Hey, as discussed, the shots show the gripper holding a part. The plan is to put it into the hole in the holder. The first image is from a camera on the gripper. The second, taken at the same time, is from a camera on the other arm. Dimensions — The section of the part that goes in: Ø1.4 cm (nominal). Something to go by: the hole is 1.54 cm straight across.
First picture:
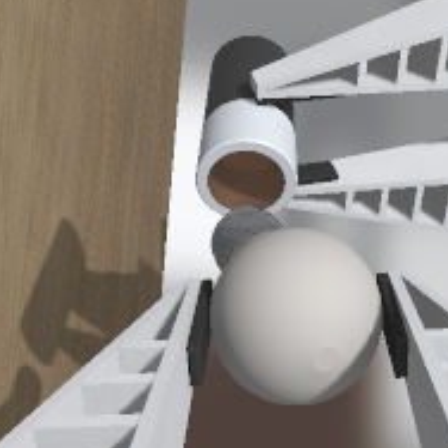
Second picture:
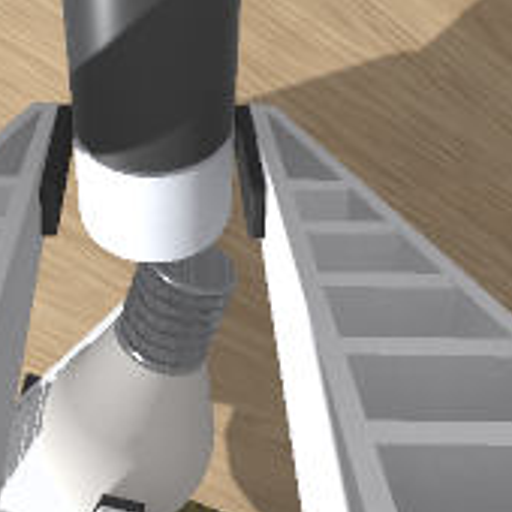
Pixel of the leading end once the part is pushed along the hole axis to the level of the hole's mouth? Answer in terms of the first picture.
[247, 202]
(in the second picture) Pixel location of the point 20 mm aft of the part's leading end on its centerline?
[148, 373]
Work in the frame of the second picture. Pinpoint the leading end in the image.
[192, 258]
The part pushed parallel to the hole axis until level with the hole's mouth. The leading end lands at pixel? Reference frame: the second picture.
[193, 203]
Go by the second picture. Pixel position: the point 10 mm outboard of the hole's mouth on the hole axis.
[156, 253]
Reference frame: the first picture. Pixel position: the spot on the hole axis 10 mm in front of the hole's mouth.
[244, 215]
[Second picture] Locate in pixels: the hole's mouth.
[155, 203]
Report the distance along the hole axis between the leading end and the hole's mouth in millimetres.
10.9 mm
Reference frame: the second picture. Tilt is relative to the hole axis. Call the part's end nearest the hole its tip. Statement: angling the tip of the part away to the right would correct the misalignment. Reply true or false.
false
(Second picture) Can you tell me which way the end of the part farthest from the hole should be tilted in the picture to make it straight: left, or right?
Right
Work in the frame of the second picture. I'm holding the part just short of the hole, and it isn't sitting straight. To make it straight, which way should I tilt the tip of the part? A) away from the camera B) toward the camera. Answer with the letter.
B
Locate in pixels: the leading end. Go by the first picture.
[245, 239]
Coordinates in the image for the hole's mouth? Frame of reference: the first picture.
[246, 182]
